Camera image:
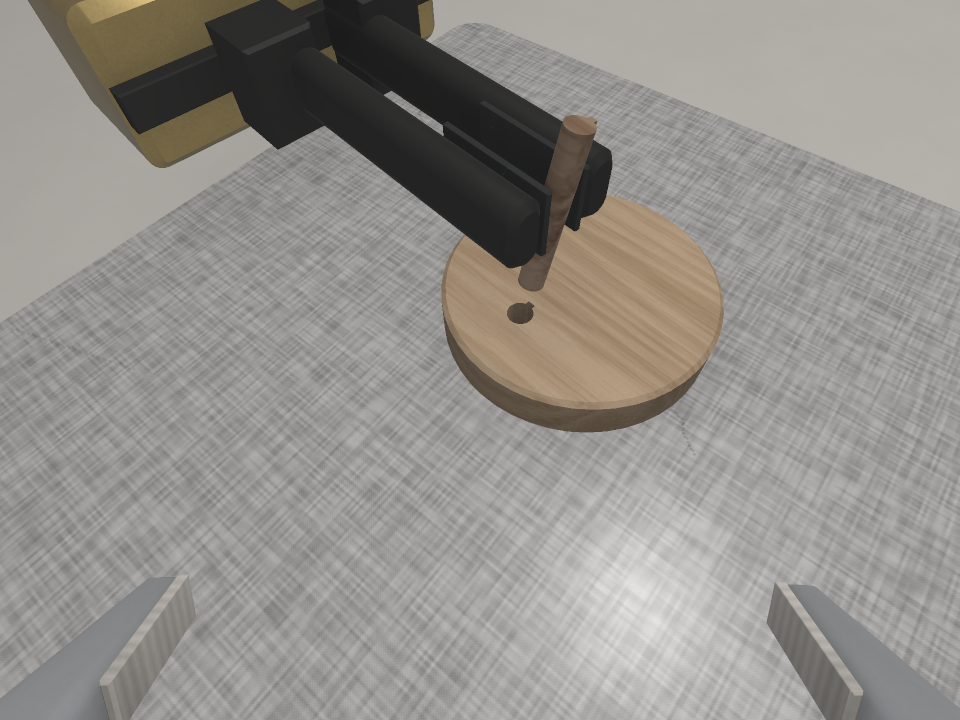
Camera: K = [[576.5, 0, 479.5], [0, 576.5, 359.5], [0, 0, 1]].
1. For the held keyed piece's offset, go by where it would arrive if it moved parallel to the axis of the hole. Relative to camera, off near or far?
Near
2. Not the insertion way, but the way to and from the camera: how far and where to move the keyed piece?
2.0 mm farther from the camera
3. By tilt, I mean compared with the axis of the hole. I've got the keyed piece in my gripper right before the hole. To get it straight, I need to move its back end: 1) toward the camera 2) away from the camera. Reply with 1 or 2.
1
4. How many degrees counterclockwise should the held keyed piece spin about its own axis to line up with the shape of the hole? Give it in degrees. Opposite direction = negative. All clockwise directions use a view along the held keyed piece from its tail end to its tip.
2
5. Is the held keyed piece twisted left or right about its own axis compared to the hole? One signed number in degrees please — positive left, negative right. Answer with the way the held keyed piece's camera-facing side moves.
2
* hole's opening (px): x=520, y=313
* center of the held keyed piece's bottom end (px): x=531, y=281
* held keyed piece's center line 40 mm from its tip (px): x=572, y=150
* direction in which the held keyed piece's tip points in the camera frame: [-0.15, 0.59, 0.79]
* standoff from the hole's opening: 16.6 mm
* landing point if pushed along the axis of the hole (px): x=528, y=319
